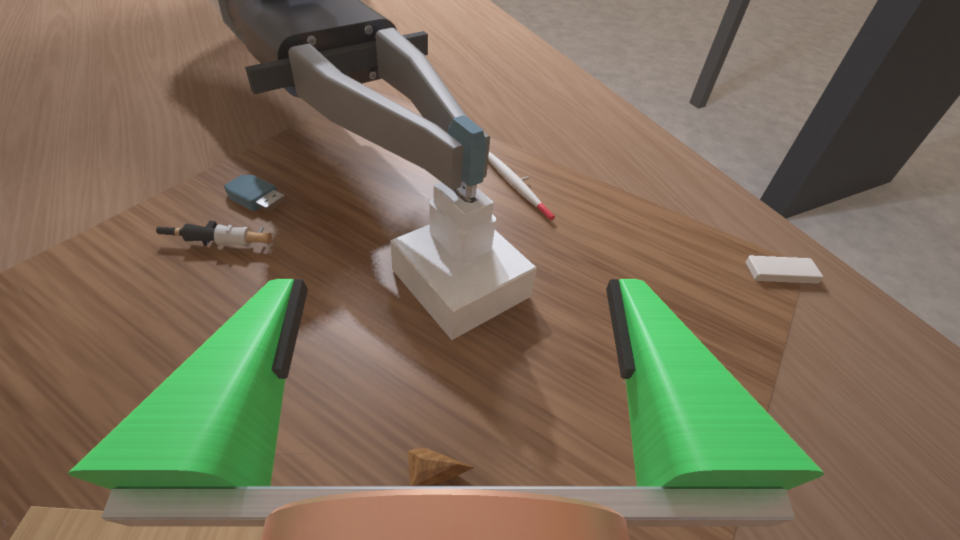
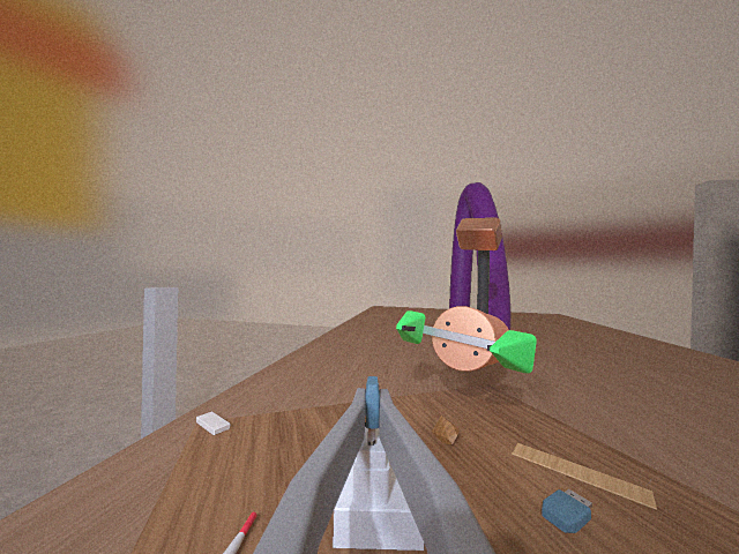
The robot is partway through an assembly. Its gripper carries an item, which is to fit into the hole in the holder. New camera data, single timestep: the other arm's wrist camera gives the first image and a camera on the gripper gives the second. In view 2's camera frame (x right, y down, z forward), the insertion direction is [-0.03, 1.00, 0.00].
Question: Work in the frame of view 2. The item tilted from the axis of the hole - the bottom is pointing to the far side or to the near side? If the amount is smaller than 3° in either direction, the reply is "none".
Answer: none
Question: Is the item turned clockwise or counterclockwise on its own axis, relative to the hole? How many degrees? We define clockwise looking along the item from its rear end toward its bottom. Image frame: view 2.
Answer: 0°
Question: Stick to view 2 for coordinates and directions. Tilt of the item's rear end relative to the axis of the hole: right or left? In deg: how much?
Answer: 0°
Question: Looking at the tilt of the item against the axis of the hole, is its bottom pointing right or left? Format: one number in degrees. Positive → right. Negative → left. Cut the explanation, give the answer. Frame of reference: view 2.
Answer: 0
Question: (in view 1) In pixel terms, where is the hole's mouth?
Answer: (463, 193)
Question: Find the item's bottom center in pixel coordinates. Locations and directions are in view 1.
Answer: (463, 190)
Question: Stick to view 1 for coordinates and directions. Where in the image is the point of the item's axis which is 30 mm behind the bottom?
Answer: (467, 133)
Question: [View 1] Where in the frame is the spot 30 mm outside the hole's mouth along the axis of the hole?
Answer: (466, 137)
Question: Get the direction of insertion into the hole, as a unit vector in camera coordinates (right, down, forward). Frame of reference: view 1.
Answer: [-0.07, 0.70, 0.71]
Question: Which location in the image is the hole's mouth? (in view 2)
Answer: (371, 438)
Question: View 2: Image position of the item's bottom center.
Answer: (371, 435)
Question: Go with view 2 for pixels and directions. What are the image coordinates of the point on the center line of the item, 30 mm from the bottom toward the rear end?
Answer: (372, 387)
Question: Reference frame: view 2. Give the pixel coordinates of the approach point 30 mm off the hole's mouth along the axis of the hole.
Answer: (372, 390)
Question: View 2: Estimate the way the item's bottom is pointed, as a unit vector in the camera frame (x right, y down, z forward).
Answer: [-0.02, 1.00, 0.00]
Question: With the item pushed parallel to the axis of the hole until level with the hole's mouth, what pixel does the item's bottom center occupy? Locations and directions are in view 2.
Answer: (371, 438)
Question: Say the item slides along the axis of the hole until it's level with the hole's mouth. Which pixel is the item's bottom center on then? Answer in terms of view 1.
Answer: (463, 193)
